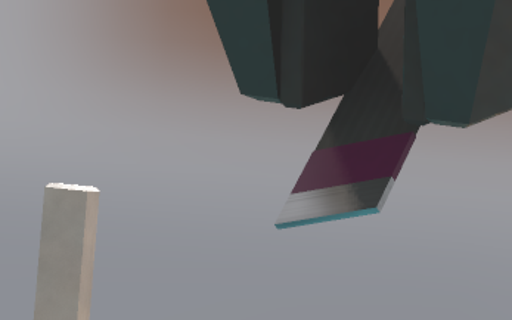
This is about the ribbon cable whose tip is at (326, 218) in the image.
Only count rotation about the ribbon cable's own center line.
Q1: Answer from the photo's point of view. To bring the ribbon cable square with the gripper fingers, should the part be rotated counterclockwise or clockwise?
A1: Clockwise
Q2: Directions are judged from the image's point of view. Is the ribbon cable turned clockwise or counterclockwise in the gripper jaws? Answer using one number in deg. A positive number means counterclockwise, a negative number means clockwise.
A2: +18
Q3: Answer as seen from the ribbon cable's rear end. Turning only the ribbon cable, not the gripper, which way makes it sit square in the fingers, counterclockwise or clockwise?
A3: Counterclockwise
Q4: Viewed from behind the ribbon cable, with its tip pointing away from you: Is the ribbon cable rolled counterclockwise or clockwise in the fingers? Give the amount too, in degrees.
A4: 18° clockwise
